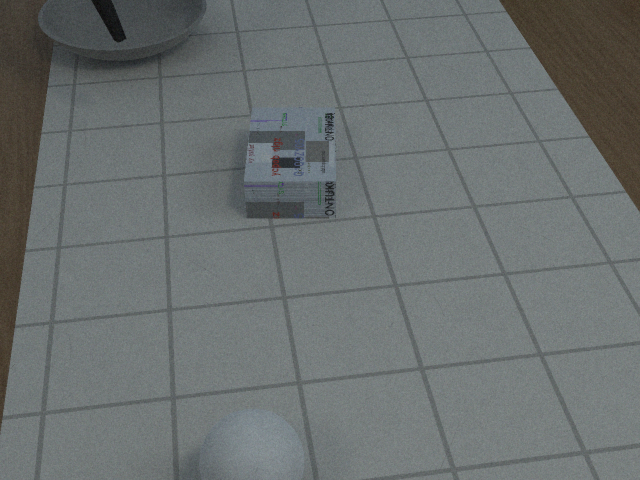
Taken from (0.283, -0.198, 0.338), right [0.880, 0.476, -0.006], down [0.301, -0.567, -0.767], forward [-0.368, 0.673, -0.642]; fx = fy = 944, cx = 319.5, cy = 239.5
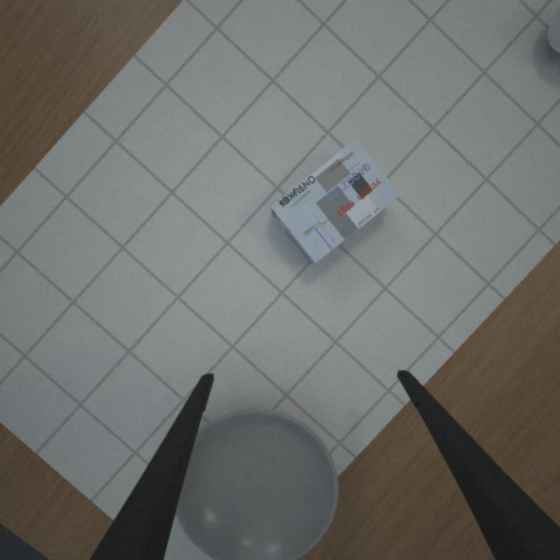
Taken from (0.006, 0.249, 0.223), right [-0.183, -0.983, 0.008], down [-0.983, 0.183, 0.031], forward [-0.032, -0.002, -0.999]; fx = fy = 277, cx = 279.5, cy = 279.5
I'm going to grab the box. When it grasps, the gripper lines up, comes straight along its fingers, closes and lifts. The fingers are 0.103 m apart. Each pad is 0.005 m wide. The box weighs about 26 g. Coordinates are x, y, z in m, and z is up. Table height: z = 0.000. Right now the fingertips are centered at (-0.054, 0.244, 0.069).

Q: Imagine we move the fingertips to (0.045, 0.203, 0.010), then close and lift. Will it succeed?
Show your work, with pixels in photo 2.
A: Open fingertips: (260, 210) and (395, 208)
Their height above the table: 0.010 m
Way in: clear.
The fingers overlap it by 0.018 m from their tips.
Width at the pads: 0.086 m
Once gripped, the pads press on it about 15° from head-on.
Weight: about 26 g
Center of mass: (332, 205)
The pads can hold that.
Answer: Yes.
